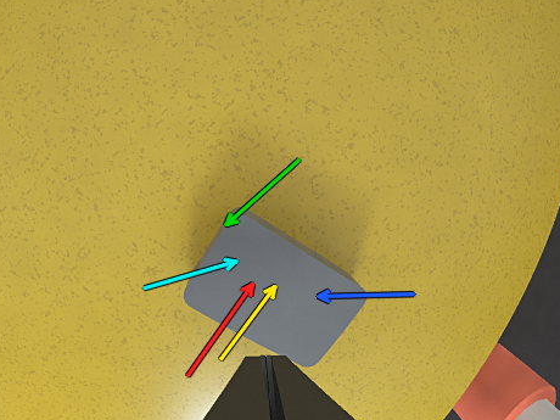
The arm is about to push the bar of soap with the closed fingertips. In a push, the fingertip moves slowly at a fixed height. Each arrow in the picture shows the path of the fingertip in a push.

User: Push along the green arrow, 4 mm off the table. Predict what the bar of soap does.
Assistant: It slides, and turns counterclockwise by about 35° (seen from above).
